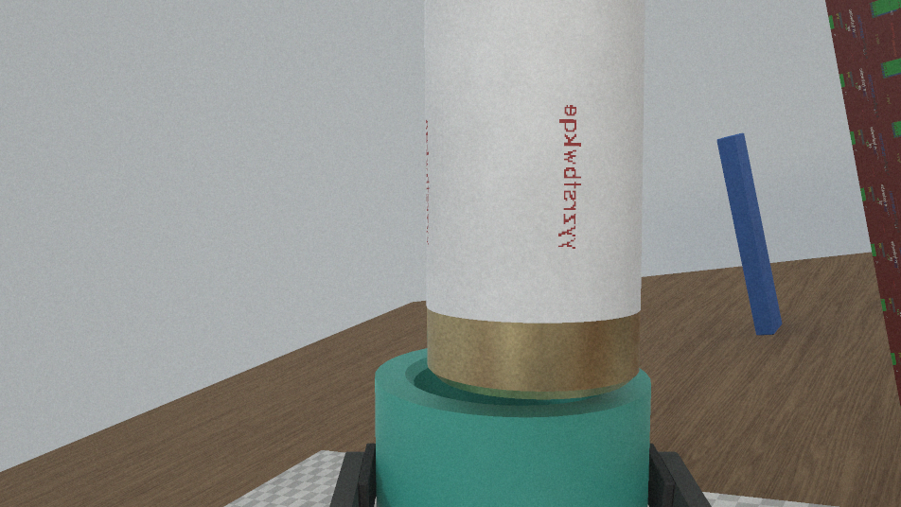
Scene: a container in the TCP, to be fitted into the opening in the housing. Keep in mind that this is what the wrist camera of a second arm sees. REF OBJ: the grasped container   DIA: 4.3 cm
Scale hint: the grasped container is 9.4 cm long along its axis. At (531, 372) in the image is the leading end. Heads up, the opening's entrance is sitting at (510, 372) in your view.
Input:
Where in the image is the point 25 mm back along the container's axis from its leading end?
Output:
(531, 251)

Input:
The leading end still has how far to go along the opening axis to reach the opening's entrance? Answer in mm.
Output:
4.9 mm

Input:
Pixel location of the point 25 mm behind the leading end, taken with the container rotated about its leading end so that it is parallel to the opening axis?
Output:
(532, 252)

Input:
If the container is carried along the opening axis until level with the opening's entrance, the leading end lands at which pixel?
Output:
(531, 395)

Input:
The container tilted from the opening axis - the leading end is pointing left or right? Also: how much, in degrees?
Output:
0.4° right

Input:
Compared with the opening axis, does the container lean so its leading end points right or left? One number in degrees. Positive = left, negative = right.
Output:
-0.4

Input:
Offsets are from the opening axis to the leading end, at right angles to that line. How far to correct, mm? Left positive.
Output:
4.6 mm

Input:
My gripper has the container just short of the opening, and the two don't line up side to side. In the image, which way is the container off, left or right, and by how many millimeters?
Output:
Right, 4.6 mm

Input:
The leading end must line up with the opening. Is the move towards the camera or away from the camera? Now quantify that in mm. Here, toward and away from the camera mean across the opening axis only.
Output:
17.9 mm away

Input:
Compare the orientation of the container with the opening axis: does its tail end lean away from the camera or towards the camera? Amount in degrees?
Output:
1.3° away

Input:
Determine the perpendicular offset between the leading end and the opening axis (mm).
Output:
18.4
